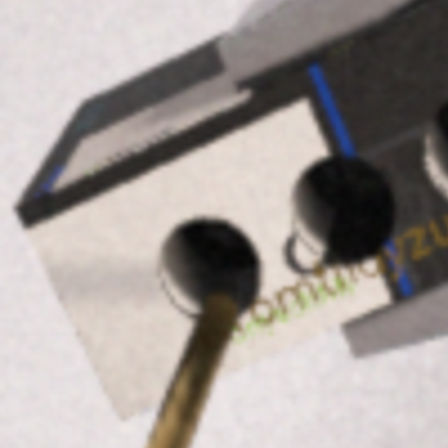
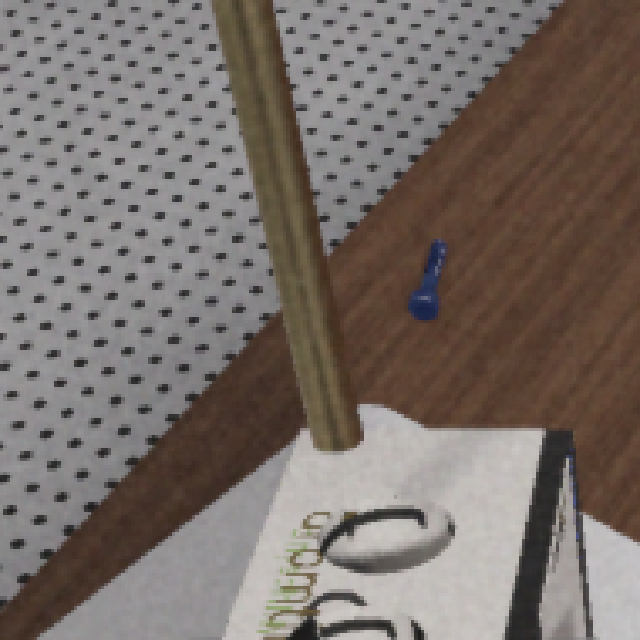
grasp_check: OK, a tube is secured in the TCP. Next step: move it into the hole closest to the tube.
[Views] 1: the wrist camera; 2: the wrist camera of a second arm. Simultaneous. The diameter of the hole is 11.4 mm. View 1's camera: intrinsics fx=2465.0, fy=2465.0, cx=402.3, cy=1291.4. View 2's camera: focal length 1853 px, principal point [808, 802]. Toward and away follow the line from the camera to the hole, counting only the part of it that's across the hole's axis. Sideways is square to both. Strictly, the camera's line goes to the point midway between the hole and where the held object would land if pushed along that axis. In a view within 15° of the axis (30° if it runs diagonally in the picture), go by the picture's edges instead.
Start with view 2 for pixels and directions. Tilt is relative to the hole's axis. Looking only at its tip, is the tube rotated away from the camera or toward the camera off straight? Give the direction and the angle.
Toward the camera, 3°

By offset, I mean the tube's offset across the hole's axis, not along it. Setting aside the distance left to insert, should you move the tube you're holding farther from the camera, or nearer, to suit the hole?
Farther

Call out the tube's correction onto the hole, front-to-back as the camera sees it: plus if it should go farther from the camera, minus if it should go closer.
+0.8 mm

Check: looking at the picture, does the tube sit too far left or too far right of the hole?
Too far left

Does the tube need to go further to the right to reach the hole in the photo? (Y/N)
Y

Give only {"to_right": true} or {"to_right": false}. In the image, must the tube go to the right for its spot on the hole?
{"to_right": true}
